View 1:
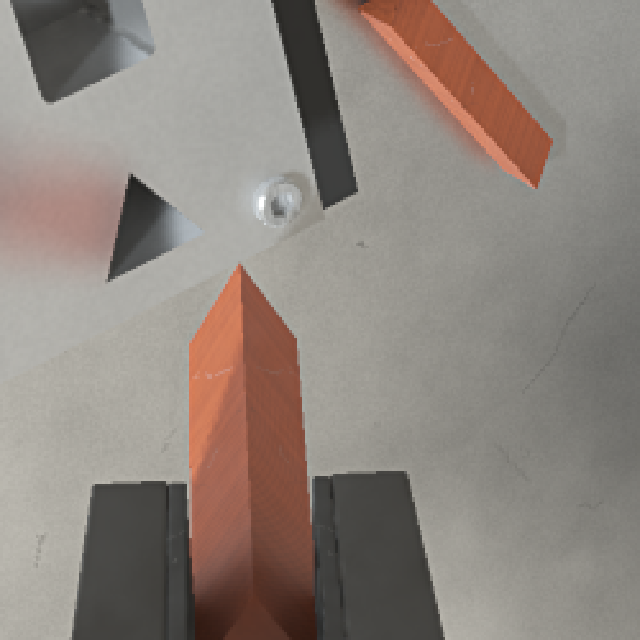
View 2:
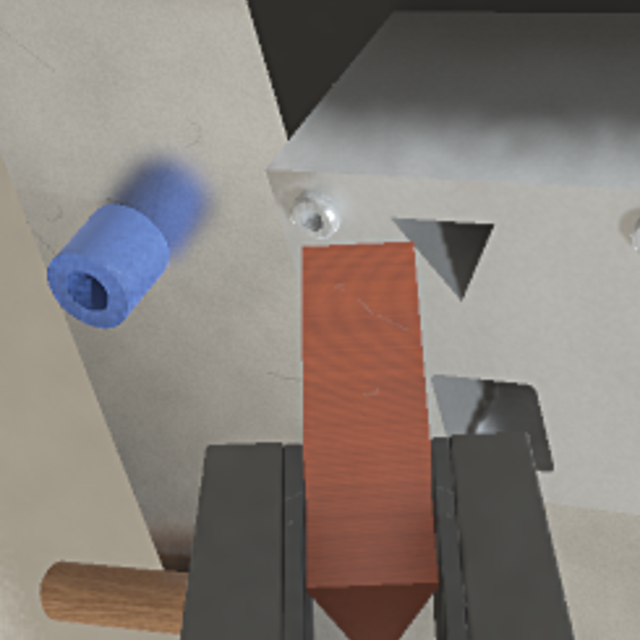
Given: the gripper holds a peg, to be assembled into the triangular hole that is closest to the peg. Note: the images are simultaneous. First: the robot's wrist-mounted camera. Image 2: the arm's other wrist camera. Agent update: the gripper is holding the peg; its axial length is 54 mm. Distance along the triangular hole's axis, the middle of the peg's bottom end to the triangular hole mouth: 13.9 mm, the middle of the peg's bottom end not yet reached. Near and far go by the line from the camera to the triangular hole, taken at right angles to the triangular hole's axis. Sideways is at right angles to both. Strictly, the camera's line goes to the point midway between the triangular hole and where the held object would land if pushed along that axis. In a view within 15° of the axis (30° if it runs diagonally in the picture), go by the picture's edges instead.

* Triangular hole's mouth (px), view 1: (147, 229)
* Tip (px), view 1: (241, 315)
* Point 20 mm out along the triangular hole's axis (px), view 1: (230, 298)
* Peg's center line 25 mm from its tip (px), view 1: (247, 454)
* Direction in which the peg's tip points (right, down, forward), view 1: [0.01, -0.62, 0.78]
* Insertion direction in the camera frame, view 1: [-0.44, -0.46, 0.78]
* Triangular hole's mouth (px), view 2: (448, 248)
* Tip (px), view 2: (358, 270)
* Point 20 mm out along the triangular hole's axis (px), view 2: (373, 357)
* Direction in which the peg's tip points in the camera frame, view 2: [0.01, -0.62, 0.78]
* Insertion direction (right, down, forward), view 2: [0.45, -0.64, 0.62]
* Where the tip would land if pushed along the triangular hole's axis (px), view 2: (412, 197)
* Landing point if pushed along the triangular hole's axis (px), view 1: (184, 268)
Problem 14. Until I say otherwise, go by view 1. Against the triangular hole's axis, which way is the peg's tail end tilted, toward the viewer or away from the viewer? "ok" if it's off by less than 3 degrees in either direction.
Toward
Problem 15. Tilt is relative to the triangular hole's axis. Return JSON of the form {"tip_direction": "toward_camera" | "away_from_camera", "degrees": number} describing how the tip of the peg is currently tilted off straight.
{"tip_direction": "away_from_camera", "degrees": 14}
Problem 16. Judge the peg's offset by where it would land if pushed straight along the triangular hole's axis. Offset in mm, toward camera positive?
-7.4 mm
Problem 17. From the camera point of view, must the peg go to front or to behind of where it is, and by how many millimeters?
To front, 7.4 mm
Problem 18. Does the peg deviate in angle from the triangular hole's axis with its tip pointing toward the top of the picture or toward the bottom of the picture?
Up
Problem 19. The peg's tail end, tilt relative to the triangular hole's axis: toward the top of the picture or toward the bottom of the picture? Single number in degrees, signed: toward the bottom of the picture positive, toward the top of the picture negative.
24
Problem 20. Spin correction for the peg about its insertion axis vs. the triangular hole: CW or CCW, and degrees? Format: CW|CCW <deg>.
CCW 11
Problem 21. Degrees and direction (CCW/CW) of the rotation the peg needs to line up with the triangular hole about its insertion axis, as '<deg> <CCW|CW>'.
11 CCW
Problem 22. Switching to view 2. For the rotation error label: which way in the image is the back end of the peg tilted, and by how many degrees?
Right, 20°
